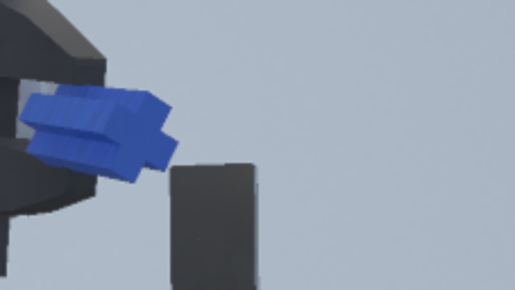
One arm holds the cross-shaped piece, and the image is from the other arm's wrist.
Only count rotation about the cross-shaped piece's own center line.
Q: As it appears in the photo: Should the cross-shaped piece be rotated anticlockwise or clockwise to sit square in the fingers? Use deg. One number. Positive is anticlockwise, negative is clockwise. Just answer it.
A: 25.3
